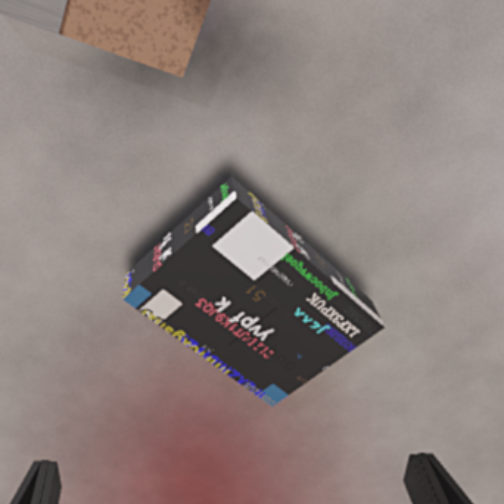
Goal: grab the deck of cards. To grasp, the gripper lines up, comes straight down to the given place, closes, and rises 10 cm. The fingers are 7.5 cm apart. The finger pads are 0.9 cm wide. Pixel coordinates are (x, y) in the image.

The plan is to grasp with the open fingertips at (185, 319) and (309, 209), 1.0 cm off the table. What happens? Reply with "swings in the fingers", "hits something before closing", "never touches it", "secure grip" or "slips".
hits something before closing
